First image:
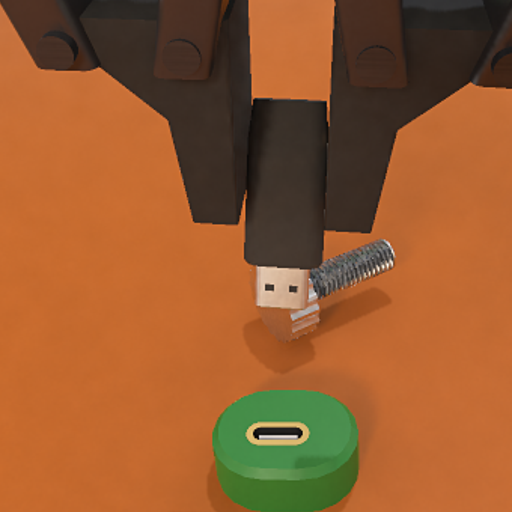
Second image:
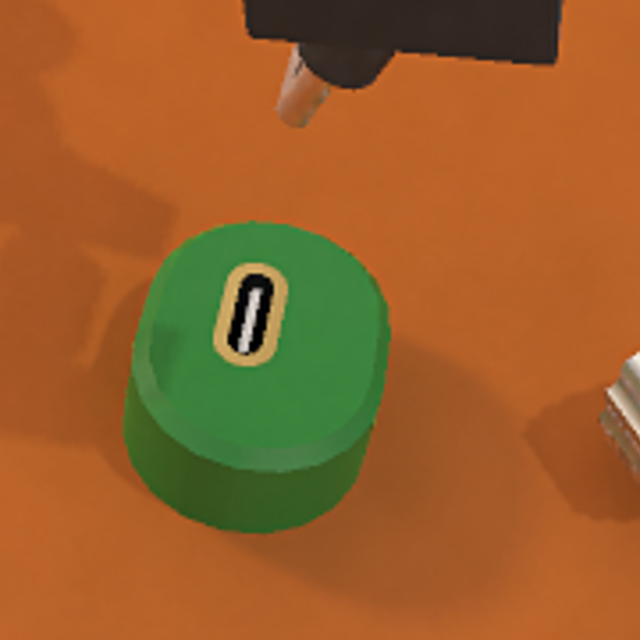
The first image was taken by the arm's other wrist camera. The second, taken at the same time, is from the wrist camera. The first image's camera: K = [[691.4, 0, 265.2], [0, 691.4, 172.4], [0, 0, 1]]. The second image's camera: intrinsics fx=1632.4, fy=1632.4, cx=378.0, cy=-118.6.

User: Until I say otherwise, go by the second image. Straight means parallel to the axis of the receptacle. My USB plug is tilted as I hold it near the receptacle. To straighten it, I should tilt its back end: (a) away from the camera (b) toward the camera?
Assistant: a
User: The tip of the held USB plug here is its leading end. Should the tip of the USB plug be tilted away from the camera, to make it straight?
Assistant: No
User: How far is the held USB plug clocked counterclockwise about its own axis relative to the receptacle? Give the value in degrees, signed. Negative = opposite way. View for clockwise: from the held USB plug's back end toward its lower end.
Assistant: -1
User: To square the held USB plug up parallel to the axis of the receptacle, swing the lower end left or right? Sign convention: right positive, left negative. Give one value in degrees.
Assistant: +17
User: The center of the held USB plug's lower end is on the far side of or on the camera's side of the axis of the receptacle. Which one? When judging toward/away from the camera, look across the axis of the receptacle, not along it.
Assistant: Camera's side
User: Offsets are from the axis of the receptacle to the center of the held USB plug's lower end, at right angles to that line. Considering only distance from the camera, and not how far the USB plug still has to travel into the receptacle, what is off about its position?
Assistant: It is too close to the camera
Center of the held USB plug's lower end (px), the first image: (281, 306)
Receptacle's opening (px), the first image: (277, 433)
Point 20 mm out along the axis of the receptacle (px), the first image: (268, 341)
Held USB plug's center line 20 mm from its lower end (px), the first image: (286, 179)
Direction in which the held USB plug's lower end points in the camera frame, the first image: [-0.04, 0.99, 0.15]
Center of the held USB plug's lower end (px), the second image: (299, 86)
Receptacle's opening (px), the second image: (251, 313)
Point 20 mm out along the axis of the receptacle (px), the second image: (289, 132)
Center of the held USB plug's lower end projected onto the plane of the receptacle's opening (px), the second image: (245, 337)
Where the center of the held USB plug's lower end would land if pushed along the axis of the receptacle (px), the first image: (292, 433)
